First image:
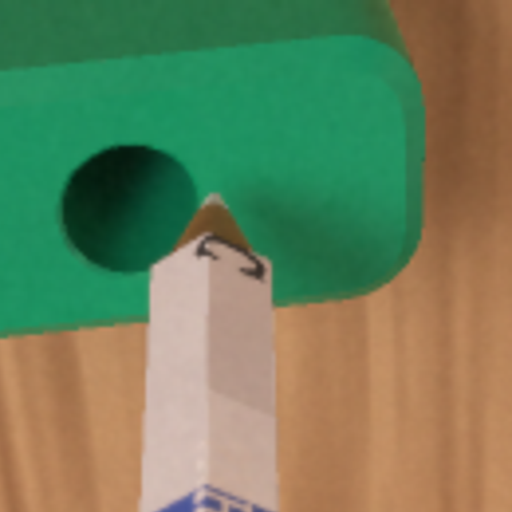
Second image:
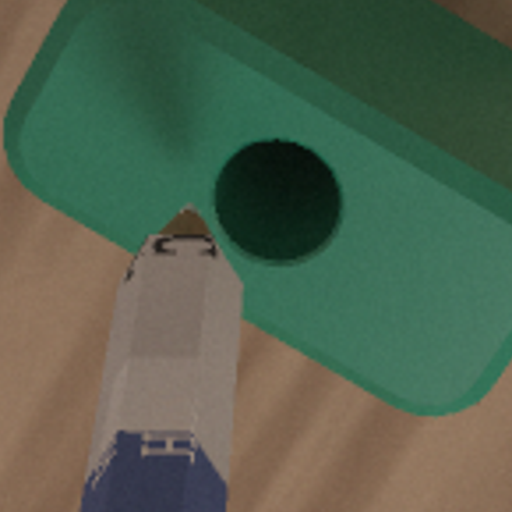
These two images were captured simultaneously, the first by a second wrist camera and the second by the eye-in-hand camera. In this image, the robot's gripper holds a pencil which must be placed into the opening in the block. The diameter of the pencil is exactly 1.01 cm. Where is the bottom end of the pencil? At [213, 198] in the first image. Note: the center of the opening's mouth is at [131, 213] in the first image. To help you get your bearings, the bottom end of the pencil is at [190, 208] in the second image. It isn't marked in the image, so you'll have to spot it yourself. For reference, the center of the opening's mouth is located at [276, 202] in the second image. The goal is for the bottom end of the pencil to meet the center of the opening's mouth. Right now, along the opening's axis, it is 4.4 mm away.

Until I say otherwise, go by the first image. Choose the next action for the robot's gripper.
Tilt the pencil's back end 7° to the right, pivoting on its leading end. Move the pencil 6.6 mm to the left and 2.1 mm away from the viewer. Then guide it straight in.
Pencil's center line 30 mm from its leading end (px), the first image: [212, 409]
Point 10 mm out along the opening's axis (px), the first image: [142, 277]
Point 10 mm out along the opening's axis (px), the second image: [262, 243]
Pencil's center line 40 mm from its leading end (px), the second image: [161, 440]
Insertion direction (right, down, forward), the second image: [0.12, -0.43, 0.90]
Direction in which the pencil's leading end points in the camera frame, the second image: [0.02, -0.50, 0.87]
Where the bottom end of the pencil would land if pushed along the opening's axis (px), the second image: [197, 191]
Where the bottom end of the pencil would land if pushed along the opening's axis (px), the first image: [207, 171]
